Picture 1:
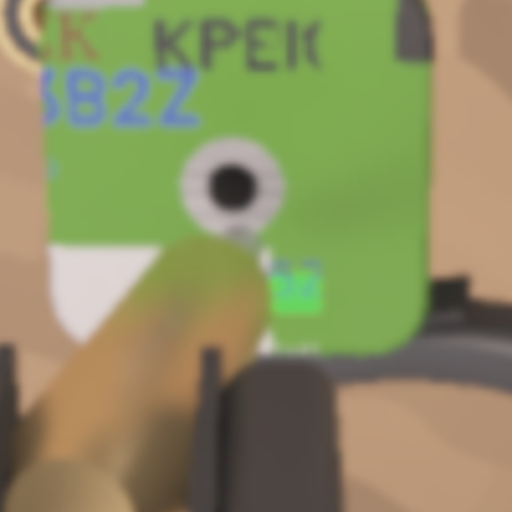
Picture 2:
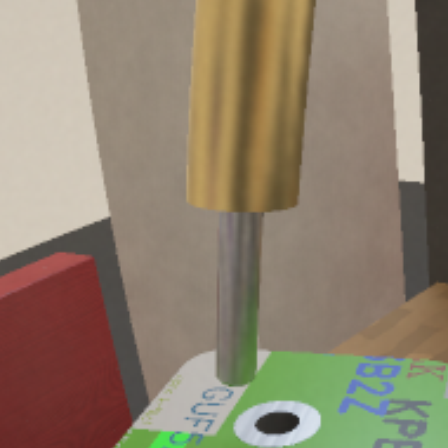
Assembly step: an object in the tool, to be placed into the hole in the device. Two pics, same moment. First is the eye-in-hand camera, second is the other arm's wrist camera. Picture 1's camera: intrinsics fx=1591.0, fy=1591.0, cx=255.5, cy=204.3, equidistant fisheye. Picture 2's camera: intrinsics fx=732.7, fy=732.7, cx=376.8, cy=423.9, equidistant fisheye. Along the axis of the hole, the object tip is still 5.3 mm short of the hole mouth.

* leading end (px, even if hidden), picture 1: (241, 245)
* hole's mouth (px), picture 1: (232, 187)
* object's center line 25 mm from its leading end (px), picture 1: (190, 326)
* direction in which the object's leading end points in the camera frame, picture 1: [0.13, -0.20, 0.97]
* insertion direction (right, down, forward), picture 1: [0.06, -0.32, 0.95]
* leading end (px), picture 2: (235, 380)
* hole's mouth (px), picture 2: (277, 423)
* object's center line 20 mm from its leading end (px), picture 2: (243, 178)
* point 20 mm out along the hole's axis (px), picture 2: (258, 233)
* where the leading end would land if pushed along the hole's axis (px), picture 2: (242, 426)
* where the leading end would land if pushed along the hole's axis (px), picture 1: (245, 225)
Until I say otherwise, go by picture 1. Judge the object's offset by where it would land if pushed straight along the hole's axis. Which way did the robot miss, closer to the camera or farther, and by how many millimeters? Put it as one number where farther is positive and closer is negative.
+3.2 mm
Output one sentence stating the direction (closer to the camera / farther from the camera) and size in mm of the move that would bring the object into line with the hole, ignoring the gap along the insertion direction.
Move it 3.2 mm closer to the camera.
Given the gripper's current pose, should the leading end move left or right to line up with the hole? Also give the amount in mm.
left, 1.8 mm
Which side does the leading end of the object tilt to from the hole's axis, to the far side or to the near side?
far side
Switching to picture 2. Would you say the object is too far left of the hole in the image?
Yes
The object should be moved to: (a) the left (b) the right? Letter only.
b
